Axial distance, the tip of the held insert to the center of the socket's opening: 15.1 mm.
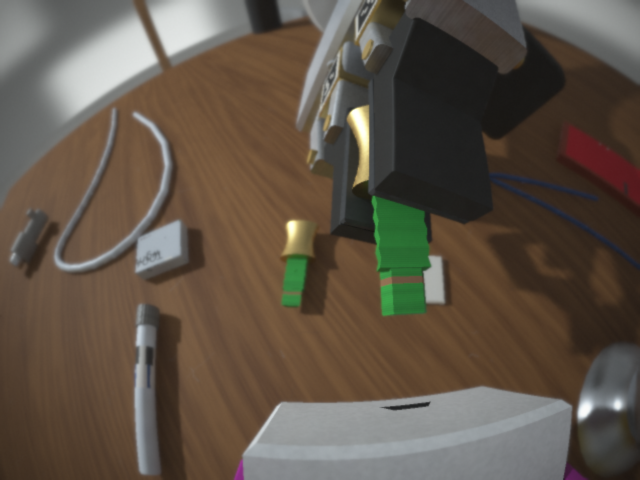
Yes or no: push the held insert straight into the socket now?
Yes. It's lined up and straight, so slide it straight in.
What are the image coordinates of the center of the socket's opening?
[408, 406]
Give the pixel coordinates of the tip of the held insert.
[407, 314]
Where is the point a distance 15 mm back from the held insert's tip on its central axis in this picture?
[400, 226]
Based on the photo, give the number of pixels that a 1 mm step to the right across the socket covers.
6.3
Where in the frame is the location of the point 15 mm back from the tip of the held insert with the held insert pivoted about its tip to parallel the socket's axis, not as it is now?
[400, 226]
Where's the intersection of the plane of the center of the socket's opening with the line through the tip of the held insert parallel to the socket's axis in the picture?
[409, 406]
